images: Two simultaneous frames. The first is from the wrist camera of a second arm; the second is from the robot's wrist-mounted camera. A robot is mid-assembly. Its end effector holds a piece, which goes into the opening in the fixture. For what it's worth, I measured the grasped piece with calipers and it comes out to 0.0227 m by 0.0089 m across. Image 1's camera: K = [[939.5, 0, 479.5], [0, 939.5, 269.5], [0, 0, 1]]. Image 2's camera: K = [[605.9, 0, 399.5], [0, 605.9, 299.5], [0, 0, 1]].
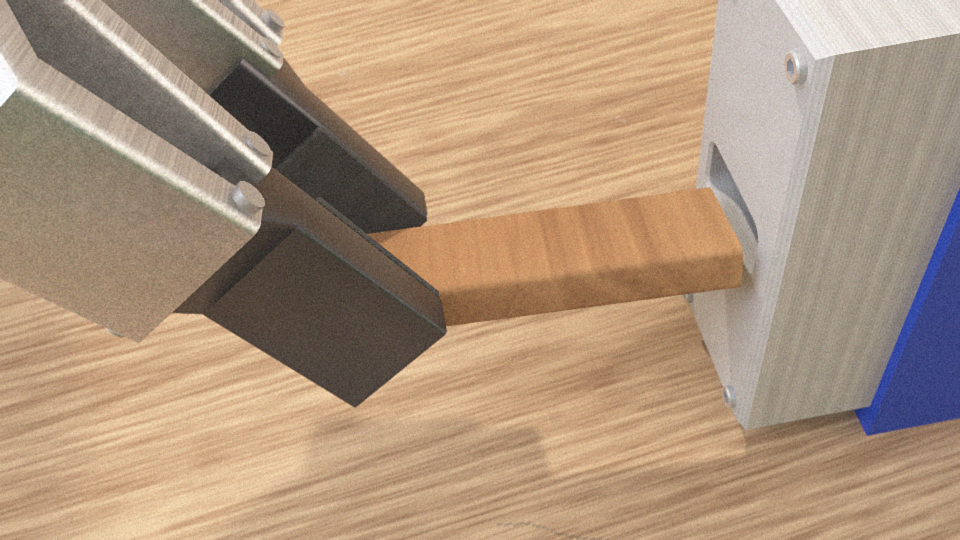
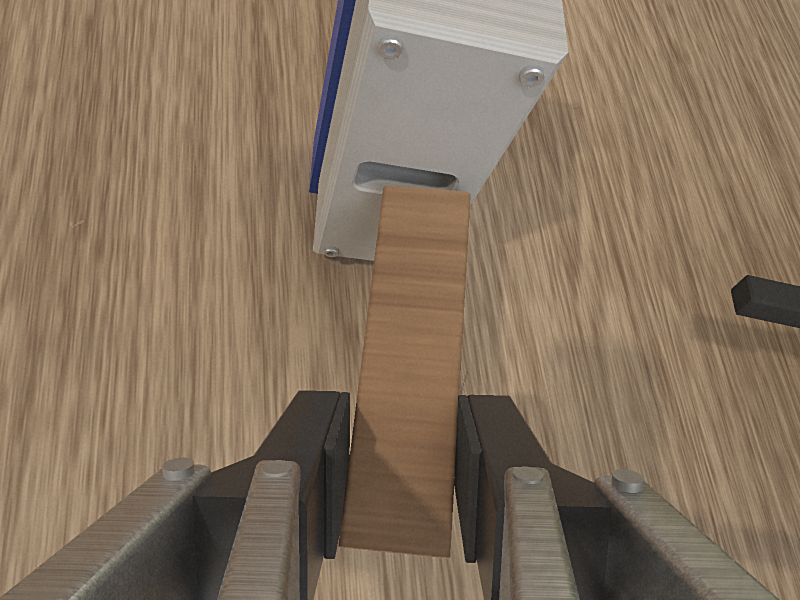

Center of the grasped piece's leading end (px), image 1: [724, 235]
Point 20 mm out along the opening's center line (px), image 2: [403, 250]
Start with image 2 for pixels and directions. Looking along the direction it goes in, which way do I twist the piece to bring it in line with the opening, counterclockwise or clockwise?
Twist it 14° clockwise.
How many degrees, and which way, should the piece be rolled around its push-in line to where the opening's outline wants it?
14° clockwise.
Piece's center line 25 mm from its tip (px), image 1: [591, 253]
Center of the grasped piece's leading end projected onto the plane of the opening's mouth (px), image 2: [426, 188]
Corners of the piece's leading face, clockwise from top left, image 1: [709, 184], [743, 249], [741, 290], [708, 222]
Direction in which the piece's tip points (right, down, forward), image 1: [0.99, -0.13, -0.02]
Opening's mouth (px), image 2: [405, 183]
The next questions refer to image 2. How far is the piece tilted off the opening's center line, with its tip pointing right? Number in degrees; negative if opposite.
4
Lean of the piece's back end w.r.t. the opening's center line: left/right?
Left
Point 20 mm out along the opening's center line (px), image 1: [627, 224]
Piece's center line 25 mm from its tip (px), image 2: [418, 283]
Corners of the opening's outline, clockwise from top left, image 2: [360, 161], [459, 177], [445, 202], [352, 188]
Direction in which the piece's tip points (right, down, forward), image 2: [0.09, -0.91, 0.40]
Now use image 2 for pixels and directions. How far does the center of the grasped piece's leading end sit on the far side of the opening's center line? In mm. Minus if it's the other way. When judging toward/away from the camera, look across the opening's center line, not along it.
2
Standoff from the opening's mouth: 3 mm
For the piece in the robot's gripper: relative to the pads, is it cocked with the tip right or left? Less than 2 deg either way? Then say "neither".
Right
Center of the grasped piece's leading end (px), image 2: [426, 198]
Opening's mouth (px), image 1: [730, 206]
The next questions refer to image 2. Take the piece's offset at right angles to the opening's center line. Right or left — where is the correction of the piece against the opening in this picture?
Left
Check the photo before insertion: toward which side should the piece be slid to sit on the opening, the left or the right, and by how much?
The left, 6 mm
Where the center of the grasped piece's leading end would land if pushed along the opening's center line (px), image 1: [740, 232]
